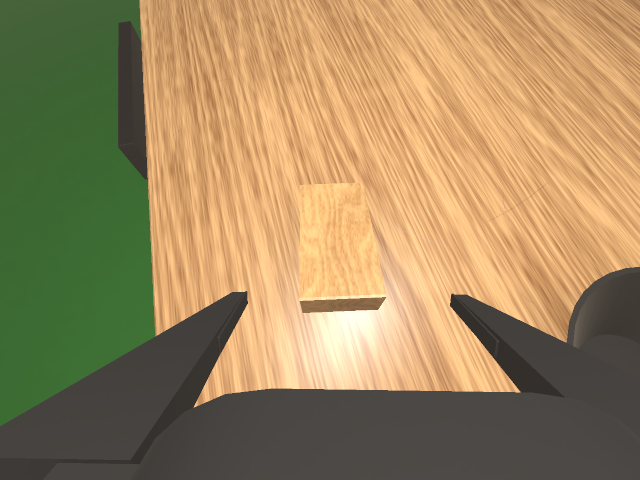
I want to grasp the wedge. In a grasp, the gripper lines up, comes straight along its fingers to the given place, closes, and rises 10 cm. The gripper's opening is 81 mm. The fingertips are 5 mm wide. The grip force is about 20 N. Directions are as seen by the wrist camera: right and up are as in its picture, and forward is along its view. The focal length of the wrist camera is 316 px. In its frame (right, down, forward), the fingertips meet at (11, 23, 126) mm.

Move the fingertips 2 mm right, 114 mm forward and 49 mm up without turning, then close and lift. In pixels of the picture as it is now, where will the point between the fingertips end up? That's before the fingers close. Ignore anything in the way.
(337, 206)

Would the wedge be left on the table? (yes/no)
yes

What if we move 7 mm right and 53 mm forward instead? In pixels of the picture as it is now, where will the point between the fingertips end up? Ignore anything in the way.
(351, 281)

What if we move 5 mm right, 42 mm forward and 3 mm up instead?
(351, 278)
